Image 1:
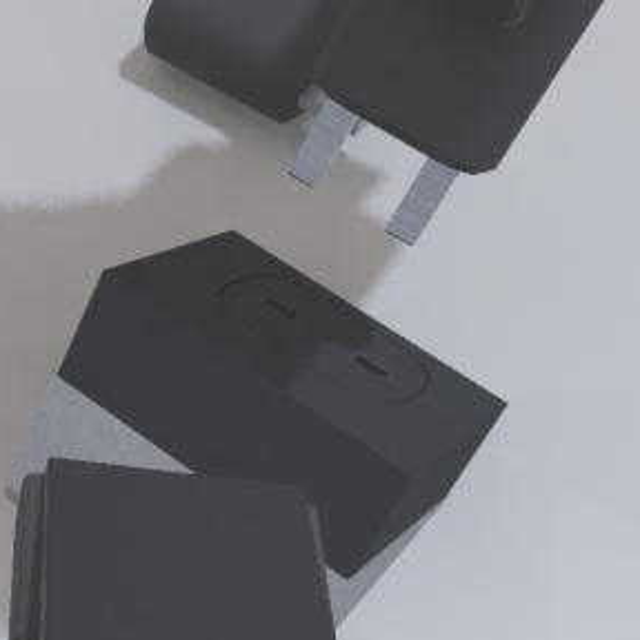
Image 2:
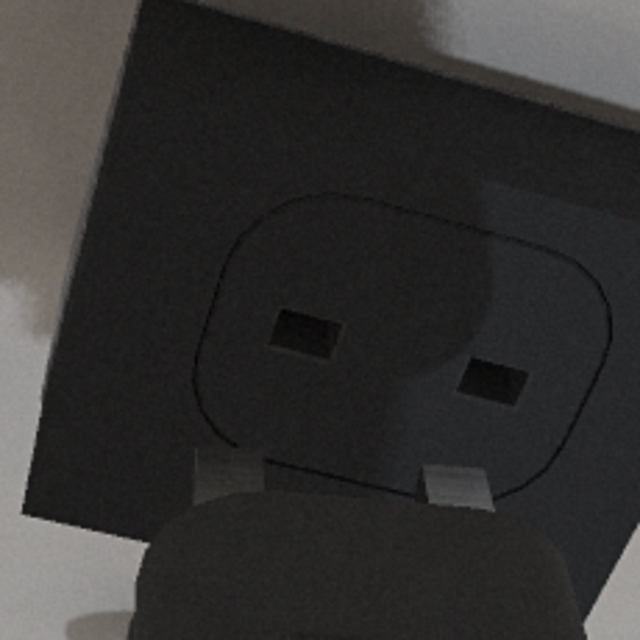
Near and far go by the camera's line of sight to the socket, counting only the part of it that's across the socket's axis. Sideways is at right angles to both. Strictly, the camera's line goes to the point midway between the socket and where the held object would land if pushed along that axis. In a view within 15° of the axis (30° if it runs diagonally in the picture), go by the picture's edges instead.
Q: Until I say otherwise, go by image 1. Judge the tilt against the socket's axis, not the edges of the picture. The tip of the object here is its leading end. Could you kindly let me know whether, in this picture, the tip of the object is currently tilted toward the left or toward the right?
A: The tip is tilted toward the left.

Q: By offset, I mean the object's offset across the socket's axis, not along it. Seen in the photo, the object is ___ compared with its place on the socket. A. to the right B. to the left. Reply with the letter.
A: B

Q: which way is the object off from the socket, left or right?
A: left

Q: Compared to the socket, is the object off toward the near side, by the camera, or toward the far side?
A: Toward the far side, 2.6 mm.
